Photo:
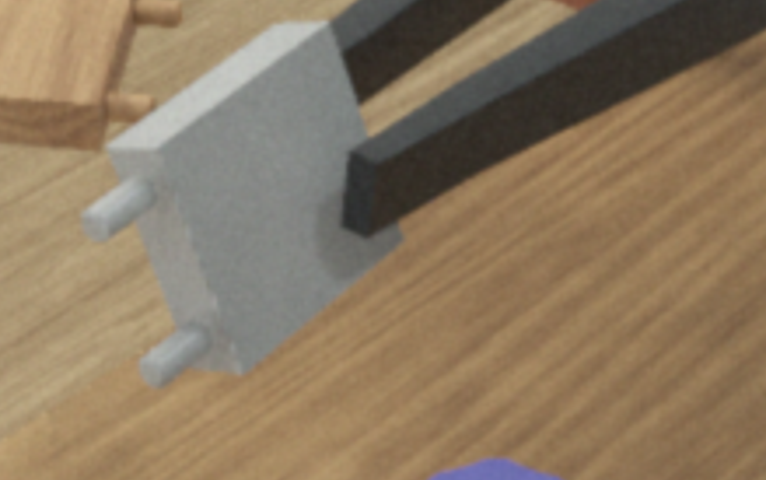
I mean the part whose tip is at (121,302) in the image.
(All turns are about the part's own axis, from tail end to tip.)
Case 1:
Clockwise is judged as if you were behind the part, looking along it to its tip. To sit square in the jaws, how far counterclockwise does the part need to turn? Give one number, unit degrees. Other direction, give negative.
25

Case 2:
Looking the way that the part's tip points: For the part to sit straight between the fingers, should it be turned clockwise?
No

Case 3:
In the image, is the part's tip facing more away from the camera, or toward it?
Toward
